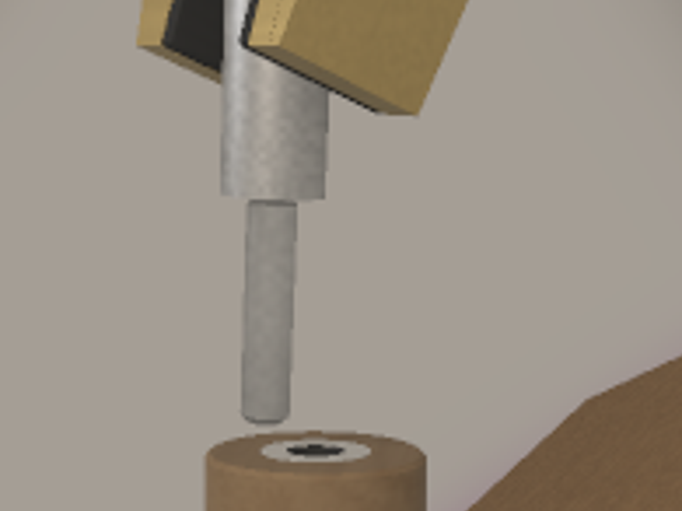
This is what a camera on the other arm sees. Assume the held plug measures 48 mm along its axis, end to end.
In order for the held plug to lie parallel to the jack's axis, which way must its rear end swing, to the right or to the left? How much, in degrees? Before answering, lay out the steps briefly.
Tip at [264, 421]
20 mm back along its center line: [273, 169]
If it were straight, that would be at [263, 169]
The difference has a component of 10.0 px to the right
At about 12.85 px/mm, that's 10.0 / 12.85 = 0.8 mm
Its rear end leans asin(0.8 / 20) = 2° that way, so its tip points to the left
Final answer: Left, 2°
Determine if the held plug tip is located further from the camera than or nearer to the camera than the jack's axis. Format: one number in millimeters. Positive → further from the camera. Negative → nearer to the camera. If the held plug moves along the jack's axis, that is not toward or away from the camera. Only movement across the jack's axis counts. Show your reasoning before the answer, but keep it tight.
Tip at [264, 421], jack at [315, 450]
Gap along the axis ≈ 1.4 mm
Pushed straight in, it lands at [264, 438]
Its miss has a component of 12.1 px further from the camera
Scale that way ≈ 2.44 px/mm
Offset = 12.1 / 2.44 = 5.0 mm
Final answer: +5.0
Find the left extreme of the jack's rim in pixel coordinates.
[286, 450]
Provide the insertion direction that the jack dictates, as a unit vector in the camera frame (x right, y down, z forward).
[0.00, 0.97, 0.23]
